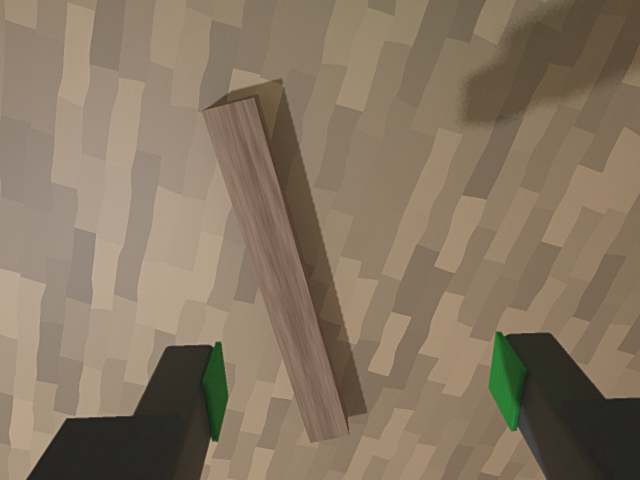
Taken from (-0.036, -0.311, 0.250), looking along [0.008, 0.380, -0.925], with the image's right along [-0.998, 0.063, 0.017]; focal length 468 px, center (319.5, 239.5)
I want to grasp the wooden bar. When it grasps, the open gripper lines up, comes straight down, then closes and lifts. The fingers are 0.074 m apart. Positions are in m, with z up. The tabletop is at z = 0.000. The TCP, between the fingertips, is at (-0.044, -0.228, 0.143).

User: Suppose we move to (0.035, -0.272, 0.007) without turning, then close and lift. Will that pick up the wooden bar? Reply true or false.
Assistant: false

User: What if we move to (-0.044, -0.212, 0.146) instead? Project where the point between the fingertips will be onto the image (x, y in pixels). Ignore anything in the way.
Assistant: (361, 418)
